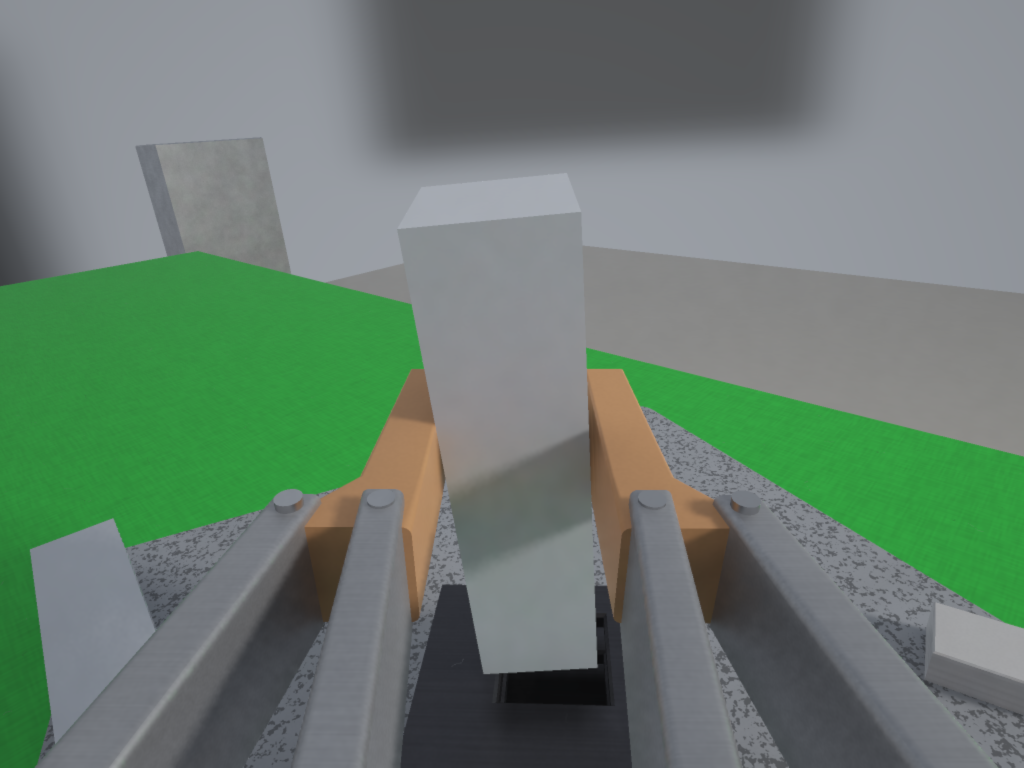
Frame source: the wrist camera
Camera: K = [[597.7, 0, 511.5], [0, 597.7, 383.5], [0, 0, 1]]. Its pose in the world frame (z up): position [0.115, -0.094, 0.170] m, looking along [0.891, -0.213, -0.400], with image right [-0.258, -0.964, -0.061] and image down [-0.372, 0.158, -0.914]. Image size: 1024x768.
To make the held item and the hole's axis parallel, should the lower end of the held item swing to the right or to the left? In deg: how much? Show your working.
Lower end at (538, 622)
50 mm back along its center line: (524, 495)
If it were straight, that would be at (529, 481)
The difference has a component of 6.1 px to the left
At about 3.8 px/mm, that's 6.1 / 3.8 = 1.6 mm
Its tail end leans asin(1.6 / 50) = 2° that way, so its lower end points to the right
Answer: 2° left
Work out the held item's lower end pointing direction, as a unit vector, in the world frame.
[0.11, -0.06, -0.99]
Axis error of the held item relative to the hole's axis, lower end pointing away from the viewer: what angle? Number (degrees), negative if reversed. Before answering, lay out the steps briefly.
Lower end at (538, 622)
50 mm back along its center line: (524, 495)
If it were straight, that would be at (529, 481)
The difference has a component of 13.2 px toward the viewer
At about 2.14 px/mm, that's 13.2 / 2.14 = 6.2 mm
Its tail end leans asin(6.2 / 50) = 7° that way, so its lower end points away from the viewer
Answer: 7
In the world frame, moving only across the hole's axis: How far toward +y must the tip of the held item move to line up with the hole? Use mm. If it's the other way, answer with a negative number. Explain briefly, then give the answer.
Move to the right ≈ 4.2 mm, along [-0.27, -0.96, 0.00]
Move away from the viewer ≈ 0.7 mm, along [0.96, -0.27, 0.00]
y: 4.2 × -0.96 + 0.7 × -0.27 = -4.2 mm
Answer: -4.2
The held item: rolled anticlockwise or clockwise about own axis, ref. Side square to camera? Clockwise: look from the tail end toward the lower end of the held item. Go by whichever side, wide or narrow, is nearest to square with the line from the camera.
clockwise
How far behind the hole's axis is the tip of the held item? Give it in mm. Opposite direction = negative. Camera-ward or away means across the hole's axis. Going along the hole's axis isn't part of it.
-0.7
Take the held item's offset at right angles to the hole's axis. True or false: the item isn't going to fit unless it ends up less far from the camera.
False
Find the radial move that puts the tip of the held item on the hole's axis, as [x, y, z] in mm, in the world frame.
[-0.4, -4.3, 0.0]
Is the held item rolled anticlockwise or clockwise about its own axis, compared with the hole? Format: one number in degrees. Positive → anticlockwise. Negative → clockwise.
4
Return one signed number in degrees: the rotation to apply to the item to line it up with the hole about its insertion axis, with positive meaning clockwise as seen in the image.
4
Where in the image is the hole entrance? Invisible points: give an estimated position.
(553, 654)
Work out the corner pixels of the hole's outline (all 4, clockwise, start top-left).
(505, 614), (603, 615), (611, 702), (495, 700)
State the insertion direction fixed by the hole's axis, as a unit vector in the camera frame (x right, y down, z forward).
[0.06, 0.91, 0.40]
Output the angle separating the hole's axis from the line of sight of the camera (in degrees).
42
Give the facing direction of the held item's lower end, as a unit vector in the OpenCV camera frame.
[0.09, 0.86, 0.51]
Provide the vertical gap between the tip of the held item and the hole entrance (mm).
14.3
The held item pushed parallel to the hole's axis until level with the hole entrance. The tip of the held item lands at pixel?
(540, 657)
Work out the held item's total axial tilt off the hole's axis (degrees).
7
